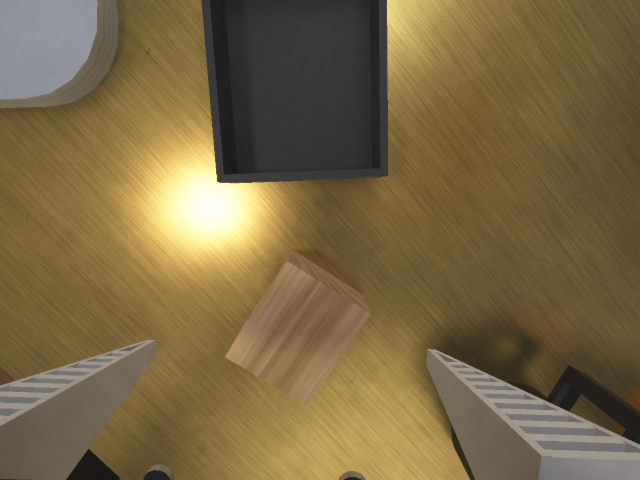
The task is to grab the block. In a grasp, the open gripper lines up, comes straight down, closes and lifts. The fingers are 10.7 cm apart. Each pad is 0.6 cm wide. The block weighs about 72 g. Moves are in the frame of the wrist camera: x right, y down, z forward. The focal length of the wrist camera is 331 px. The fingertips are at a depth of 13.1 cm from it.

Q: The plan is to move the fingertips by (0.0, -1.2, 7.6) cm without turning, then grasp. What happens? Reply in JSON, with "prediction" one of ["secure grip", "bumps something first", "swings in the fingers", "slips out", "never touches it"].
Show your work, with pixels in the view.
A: Open fingertips: (216, 289) and (387, 294)
Their height above the table: 0.8 cm
Way in: clear.
The fingers overlap it by 2.5 cm from their tips.
Width at the pads: 6.4 cm
Once gripped, the pads press on it about 15° from head-on.
Weight: about 72 g
Center of mass: (299, 323), 2.0 cm horizontally from the middle of where it's gripped
The pads can hold that.
Answer: {"prediction": "secure grip"}

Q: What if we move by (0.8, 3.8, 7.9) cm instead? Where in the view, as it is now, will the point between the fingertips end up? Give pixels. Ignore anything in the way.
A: (314, 369)

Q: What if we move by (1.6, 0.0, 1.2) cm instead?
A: (331, 343)

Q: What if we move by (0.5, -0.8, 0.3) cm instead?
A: (303, 328)

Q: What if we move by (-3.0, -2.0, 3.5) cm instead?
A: (237, 287)

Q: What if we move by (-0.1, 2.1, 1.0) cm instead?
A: (290, 392)

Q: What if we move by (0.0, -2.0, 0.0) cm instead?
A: (291, 300)

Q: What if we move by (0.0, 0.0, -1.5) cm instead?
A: (287, 367)

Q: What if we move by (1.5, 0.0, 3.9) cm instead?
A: (326, 326)
